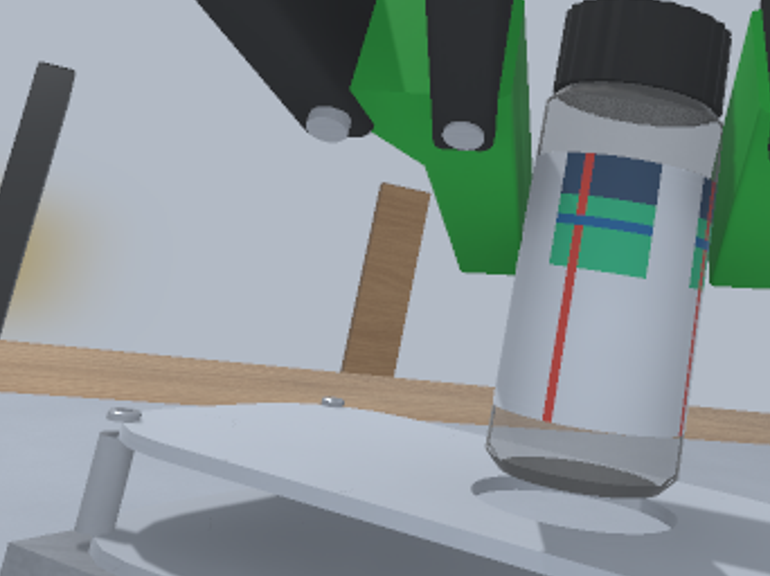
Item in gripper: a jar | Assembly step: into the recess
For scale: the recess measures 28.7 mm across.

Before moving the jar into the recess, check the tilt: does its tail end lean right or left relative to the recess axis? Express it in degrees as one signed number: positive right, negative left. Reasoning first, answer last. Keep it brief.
Bottom at (579, 476)
50 mm back along its center line: (633, 122)
If it were straight, that would be at (633, 122)
The difference has a component of 0.0 px left
At about 6.76 px/mm, that's 0.0 / 6.76 = 0.0 mm
Its tail end leans asin(0.0 / 50) = 0° that way
=> 0
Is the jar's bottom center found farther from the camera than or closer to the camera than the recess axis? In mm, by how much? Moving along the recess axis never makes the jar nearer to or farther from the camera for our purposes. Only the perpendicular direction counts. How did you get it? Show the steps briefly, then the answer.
Bottom at (579, 476), recess at (574, 501)
Gap along the axis ≈ 3.7 mm
Pushed straight in, it lands at (574, 504)
Its miss has a component of 2.8 px closer to the camera
Scale that way ≈ 1.65 px/mm
Offset = 2.8 / 1.65 = 1.7 mm
=> 1.7 mm closer
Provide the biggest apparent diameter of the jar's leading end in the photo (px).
166
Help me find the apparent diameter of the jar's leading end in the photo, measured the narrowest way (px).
32
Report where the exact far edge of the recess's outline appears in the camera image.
(577, 481)
